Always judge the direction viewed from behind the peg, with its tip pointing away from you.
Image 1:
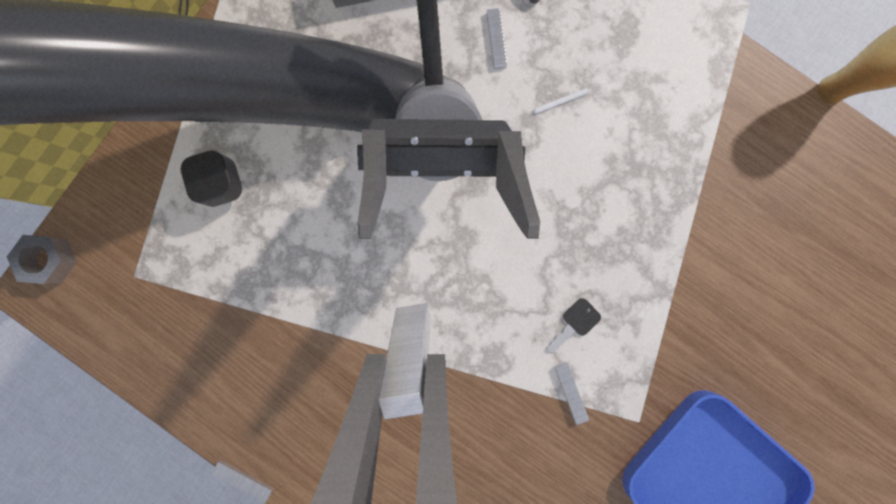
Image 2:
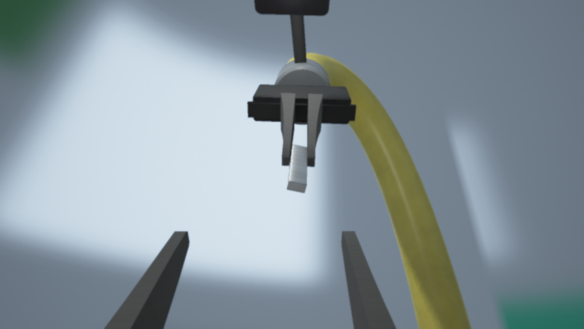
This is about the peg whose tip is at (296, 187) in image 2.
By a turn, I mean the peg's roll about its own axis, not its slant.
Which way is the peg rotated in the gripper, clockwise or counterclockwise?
counterclockwise
